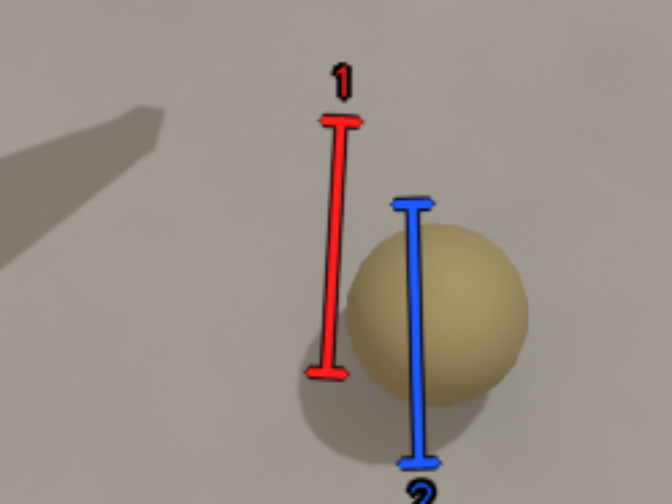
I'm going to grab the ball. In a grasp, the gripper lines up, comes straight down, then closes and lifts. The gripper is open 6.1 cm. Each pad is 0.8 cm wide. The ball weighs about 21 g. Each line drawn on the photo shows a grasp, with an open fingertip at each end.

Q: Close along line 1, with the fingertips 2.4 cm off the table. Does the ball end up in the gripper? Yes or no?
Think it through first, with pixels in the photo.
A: Open fingertips: (326, 373) and (341, 121)
Way in: clear.
The fingers overlap it by 0.1 cm from their tips.
They only catch its edge, so the first finger pushes it aside.
Answer: No
